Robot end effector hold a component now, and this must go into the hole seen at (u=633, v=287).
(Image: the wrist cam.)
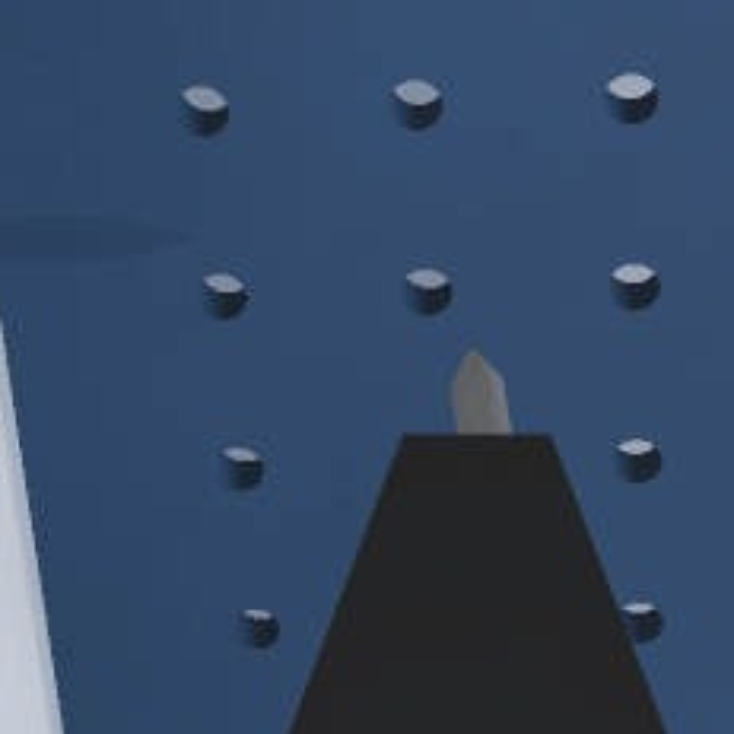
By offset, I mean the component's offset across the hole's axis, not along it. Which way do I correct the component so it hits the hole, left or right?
right

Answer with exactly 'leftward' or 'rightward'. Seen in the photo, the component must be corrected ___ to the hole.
rightward

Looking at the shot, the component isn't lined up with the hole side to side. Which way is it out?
Left

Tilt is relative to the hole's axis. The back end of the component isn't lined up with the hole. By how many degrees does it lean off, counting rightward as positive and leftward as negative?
+6°

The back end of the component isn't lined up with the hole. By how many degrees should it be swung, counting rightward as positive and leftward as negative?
-6°

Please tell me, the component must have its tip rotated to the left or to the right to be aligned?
To the right.

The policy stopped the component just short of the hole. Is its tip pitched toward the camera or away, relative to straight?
Its tip is pitched away from the camera.

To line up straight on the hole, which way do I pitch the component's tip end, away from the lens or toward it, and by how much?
Toward the lens, 4°

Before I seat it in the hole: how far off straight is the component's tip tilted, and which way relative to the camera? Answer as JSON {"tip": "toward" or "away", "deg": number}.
{"tip": "away", "deg": 4}

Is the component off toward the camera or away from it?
toward

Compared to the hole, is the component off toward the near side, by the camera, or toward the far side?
Toward the near side, 6 mm.

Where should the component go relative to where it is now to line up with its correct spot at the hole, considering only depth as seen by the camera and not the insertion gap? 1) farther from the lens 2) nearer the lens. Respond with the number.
1
